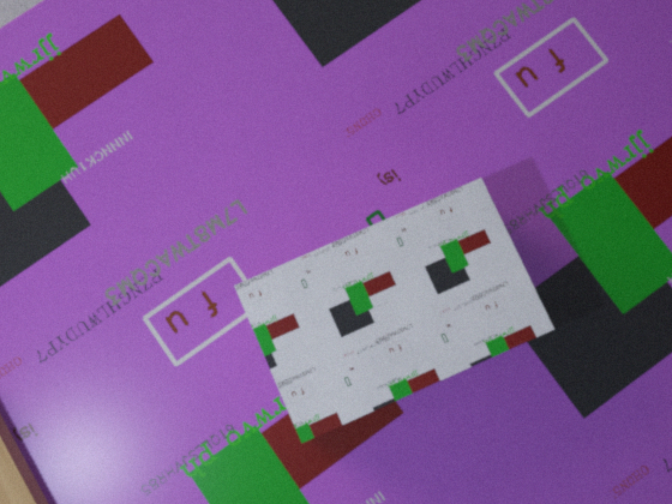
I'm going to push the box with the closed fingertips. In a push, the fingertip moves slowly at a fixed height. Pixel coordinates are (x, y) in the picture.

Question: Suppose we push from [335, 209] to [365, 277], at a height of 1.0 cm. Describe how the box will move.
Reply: It slides along with almost no turn.
